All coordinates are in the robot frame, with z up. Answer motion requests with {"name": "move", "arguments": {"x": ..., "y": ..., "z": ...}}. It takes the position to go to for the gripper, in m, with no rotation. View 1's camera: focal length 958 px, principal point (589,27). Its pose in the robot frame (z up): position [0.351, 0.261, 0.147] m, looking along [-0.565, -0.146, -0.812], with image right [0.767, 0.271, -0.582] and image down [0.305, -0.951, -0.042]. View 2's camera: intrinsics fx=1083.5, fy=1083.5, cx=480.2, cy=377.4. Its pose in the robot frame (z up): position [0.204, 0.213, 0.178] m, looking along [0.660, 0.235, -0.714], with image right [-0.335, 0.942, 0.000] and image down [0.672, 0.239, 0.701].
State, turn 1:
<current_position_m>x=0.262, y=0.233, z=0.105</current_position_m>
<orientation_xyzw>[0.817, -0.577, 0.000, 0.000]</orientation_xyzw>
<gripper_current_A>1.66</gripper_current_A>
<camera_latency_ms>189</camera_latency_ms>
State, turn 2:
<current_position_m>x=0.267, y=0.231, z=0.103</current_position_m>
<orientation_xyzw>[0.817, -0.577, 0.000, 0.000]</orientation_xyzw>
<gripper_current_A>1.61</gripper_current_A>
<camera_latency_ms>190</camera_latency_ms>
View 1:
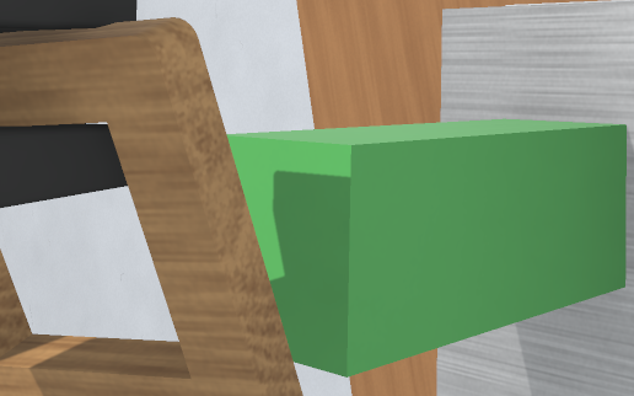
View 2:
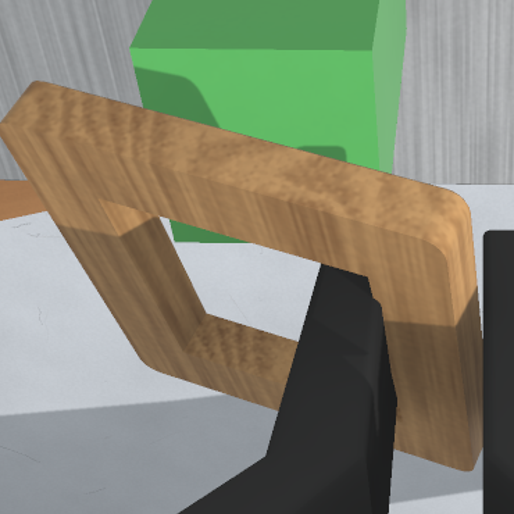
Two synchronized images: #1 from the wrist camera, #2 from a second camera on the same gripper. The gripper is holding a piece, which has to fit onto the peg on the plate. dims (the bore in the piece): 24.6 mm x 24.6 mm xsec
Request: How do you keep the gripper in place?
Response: {"name": "move", "arguments": {"x": 0.267, "y": 0.231, "z": 0.103}}

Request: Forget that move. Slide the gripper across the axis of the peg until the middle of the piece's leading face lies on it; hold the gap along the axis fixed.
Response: {"name": "move", "arguments": {"x": 0.269, "y": 0.226, "z": 0.103}}
